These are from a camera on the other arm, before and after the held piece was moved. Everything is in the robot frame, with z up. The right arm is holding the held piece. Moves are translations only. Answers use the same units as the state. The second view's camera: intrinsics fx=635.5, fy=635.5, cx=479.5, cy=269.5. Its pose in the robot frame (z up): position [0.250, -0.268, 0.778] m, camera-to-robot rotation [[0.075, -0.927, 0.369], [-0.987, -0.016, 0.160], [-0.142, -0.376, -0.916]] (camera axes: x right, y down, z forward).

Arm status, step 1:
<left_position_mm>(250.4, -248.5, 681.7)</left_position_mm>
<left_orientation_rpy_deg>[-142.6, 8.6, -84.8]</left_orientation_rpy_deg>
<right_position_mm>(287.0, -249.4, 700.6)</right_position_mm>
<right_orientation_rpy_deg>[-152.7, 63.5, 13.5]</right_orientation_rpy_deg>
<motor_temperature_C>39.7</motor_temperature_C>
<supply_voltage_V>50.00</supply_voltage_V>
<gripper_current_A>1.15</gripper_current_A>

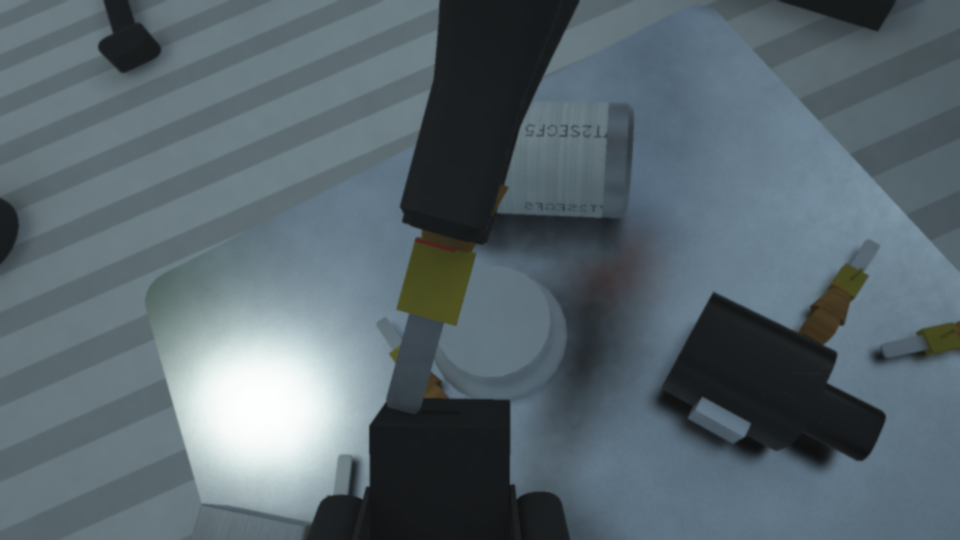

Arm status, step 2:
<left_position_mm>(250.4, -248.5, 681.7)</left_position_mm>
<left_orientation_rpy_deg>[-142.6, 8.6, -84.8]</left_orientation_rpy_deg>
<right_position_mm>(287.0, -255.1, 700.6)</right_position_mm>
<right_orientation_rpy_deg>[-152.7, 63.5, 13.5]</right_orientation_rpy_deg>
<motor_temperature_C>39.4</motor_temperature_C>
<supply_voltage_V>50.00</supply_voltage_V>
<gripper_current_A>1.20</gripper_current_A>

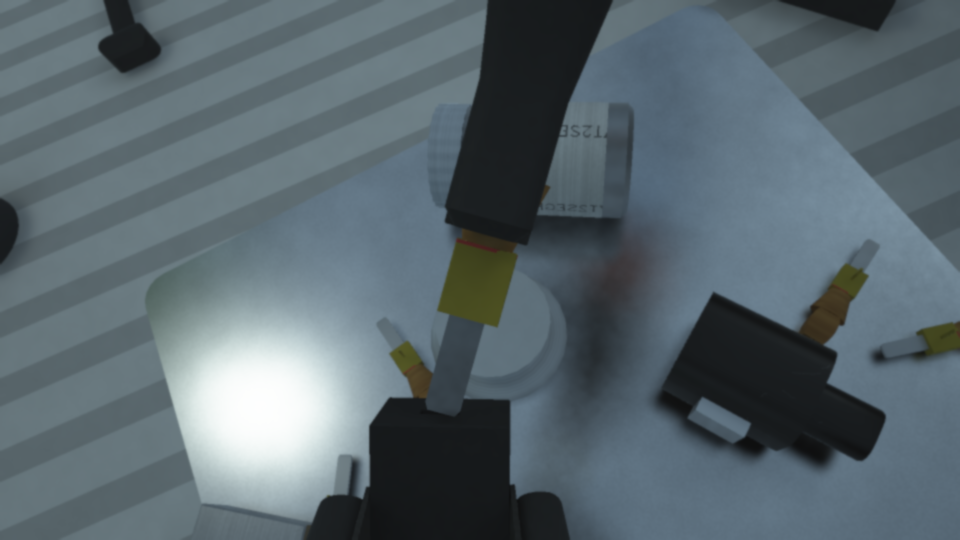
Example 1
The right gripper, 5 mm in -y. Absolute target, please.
(287.0, -260.1, 700.6)
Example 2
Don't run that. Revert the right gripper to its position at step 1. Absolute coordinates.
(287.0, -249.4, 700.6)
